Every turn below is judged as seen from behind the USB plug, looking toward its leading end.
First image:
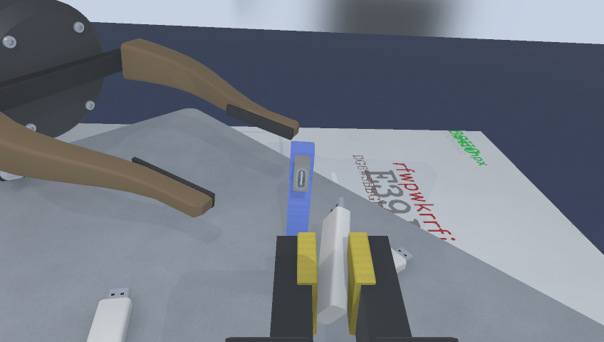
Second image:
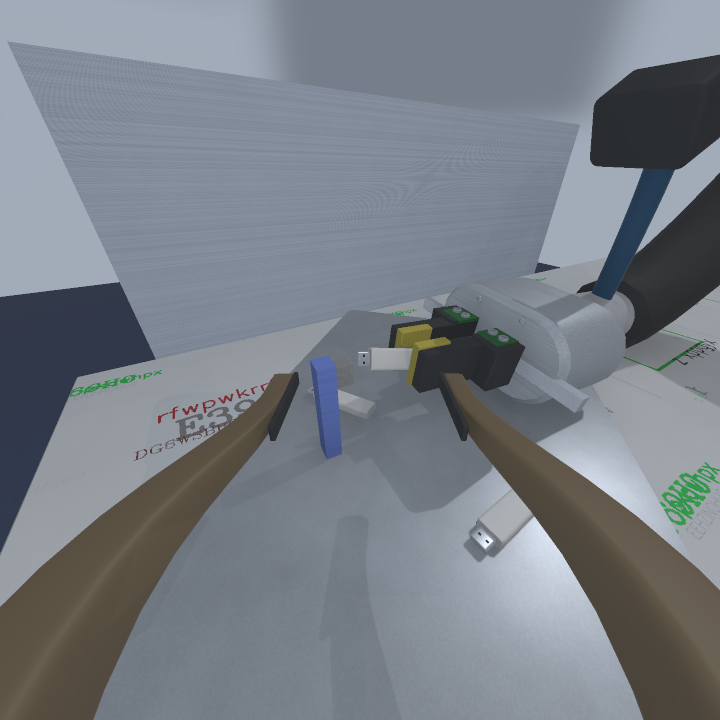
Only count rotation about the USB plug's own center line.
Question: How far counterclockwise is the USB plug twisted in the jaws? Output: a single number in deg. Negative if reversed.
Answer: -29
